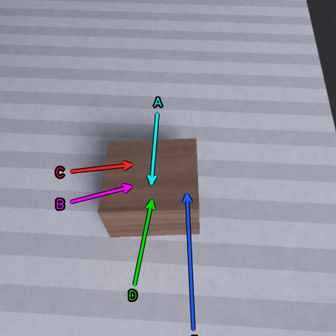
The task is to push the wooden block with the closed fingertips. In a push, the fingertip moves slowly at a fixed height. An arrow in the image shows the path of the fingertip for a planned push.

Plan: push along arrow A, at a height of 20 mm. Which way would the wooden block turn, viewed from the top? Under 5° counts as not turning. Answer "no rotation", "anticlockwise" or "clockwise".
no rotation
